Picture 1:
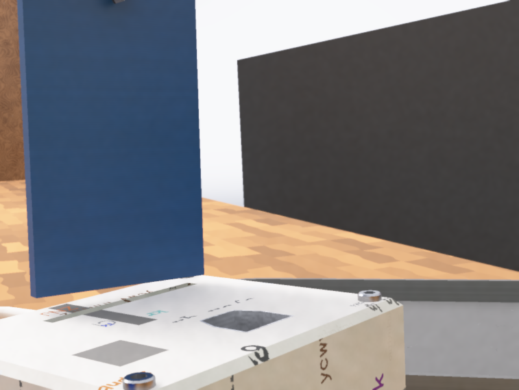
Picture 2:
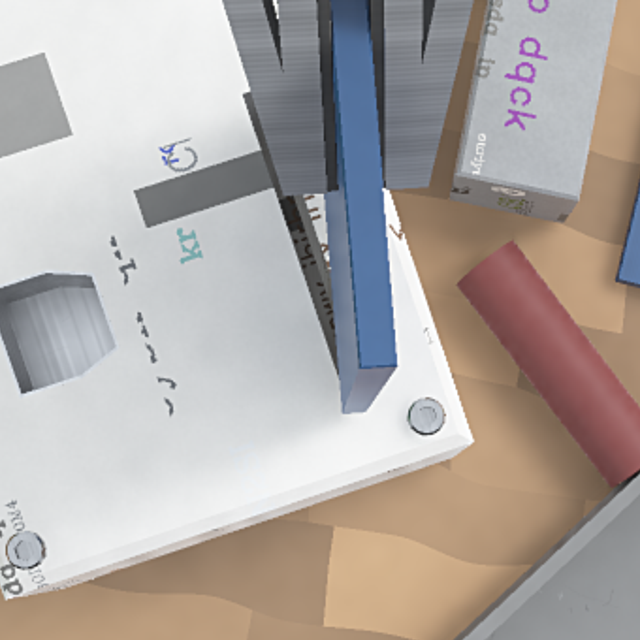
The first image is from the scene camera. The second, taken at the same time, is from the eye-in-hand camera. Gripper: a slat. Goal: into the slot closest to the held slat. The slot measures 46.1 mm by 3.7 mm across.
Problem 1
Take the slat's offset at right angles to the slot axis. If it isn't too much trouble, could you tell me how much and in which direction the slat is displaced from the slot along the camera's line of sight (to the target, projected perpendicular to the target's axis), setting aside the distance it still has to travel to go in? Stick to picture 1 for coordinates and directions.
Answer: 4.9 mm away from the camera

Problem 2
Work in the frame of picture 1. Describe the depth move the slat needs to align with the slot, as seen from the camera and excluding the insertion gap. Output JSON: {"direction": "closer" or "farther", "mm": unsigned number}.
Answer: {"direction": "closer", "mm": 4.9}

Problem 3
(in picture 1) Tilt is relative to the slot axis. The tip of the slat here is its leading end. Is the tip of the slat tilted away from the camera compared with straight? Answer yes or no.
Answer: no

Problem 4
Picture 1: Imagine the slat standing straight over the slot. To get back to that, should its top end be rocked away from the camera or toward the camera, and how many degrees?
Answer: Toward the camera, 2 degrees.

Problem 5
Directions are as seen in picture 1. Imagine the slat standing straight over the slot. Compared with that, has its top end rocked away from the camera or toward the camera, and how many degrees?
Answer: Away from the camera, 2 degrees.

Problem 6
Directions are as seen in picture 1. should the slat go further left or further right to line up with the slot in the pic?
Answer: further right
